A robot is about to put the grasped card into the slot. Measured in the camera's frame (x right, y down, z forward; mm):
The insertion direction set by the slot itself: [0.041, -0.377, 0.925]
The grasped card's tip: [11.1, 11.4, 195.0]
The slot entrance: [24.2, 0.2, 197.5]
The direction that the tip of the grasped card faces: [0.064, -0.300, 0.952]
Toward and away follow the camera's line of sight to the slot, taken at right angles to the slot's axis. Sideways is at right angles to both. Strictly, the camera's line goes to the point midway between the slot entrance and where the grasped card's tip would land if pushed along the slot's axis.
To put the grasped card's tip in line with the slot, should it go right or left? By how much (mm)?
right, 13.9 mm
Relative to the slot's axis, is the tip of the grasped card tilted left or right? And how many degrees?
right, 1°
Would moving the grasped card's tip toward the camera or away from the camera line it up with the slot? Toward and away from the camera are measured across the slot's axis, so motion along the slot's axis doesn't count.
toward
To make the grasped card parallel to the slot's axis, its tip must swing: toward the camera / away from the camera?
toward
